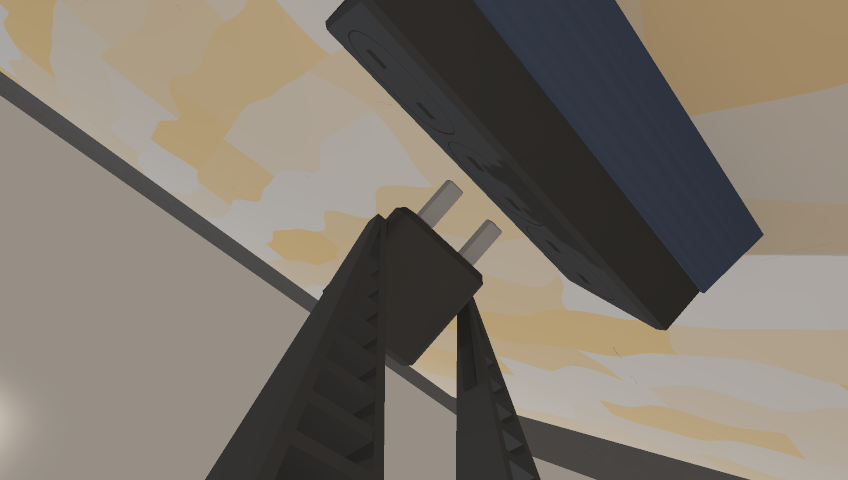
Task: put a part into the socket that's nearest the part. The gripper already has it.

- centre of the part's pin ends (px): x=476, y=205
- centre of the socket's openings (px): x=495, y=184
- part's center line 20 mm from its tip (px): x=438, y=248
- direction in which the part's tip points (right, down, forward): [0.66, -0.75, 0.02]
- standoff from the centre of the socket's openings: 10 mm
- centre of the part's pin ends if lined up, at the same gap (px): x=476, y=206
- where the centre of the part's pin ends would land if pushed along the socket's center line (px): x=494, y=184
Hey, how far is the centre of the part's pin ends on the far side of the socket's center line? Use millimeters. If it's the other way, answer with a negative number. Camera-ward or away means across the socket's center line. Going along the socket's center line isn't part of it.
0
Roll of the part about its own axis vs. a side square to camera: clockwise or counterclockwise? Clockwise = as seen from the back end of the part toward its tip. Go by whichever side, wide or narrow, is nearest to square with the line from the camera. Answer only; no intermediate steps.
clockwise
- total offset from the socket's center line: 0 mm
